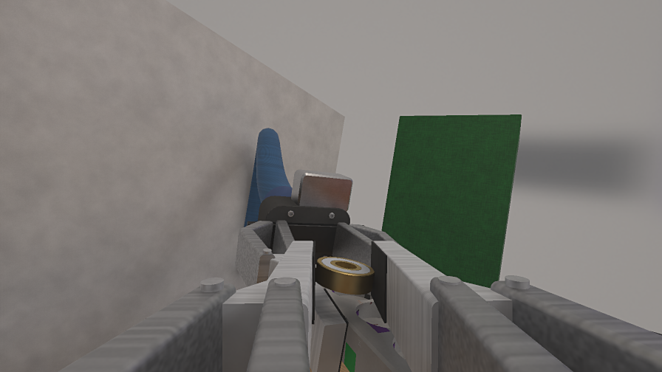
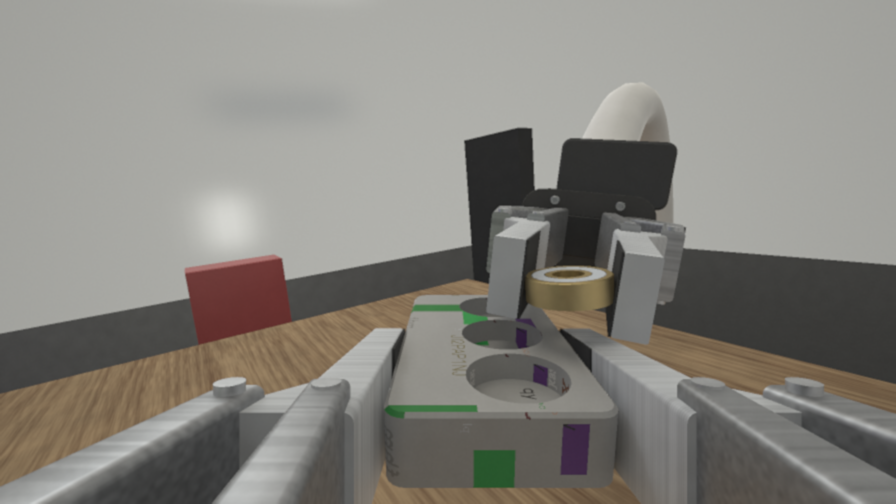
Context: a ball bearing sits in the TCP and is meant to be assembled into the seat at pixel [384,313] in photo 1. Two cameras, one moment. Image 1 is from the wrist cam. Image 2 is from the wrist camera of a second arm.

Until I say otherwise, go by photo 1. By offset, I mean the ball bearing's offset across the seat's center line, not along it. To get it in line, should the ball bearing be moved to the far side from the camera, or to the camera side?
To the far side from the camera, 5.3 mm.

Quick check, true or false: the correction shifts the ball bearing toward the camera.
False

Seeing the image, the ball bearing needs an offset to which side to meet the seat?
The right

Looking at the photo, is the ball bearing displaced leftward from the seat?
Yes

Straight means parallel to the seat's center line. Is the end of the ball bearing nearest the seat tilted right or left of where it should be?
left

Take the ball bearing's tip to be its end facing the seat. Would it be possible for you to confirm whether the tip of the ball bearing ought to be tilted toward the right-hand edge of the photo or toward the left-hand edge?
It ought to be tilted toward the right-hand edge.
